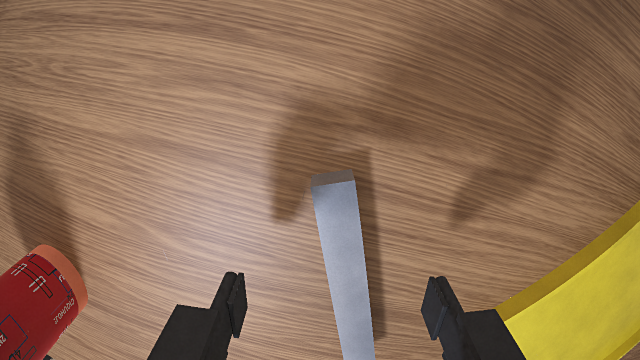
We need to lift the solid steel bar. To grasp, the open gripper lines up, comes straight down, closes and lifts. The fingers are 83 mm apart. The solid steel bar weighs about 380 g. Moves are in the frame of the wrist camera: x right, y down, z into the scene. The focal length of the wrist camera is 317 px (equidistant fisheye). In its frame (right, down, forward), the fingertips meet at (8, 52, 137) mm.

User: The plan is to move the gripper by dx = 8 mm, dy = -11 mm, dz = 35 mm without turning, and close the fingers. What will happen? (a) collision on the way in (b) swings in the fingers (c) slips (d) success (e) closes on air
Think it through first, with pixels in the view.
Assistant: Open fingertips: (274, 252) and (420, 254)
Their height above the table: 7 mm
Way in: clear.
The fingers overlap it by 11 mm from their tips.
Width at the pads: 24 mm
Once gripped, the pads press on it head-on.
Weight: about 380 g
Center of mass: (348, 283), 19 mm horizontally from the middle of where it's gripped
The pads can hold that.
Answer: d

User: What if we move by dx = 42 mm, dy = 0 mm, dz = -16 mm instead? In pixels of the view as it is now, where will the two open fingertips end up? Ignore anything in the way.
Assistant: (341, 306) and (517, 295)

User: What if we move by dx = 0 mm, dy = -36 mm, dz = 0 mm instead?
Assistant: (243, 213) and (428, 218)

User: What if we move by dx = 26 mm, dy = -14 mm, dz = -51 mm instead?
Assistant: (293, 307) and (538, 294)

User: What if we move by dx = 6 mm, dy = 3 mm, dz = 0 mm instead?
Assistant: (258, 296) and (435, 298)

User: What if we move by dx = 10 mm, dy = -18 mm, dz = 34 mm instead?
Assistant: (277, 239) and (425, 242)
